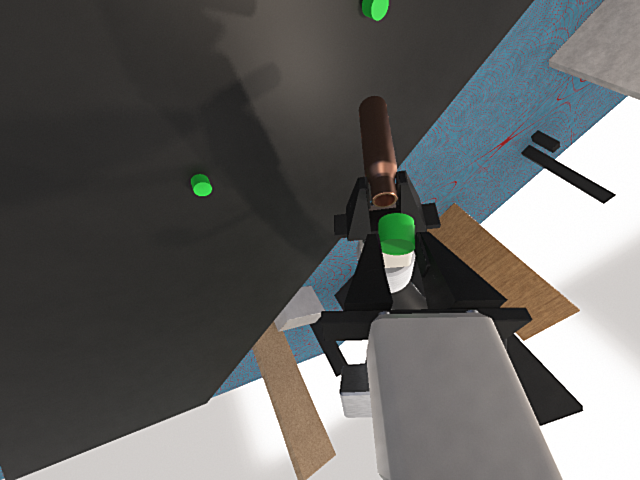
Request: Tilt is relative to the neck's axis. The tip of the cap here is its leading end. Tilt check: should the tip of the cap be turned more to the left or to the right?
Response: left
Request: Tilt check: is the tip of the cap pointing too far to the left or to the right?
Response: right
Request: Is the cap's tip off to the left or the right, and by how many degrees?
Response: The right, 7°
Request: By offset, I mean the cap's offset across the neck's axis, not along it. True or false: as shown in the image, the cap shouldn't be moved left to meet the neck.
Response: False
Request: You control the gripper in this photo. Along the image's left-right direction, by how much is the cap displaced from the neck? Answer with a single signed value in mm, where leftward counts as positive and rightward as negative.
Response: -5 mm
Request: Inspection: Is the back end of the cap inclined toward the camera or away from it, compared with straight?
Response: The back end is inclined 3° toward the camera.
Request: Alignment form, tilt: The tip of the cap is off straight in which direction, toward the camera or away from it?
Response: The tip is off straight by 3° away from the camera.
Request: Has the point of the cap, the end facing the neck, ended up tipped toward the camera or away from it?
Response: Away from it
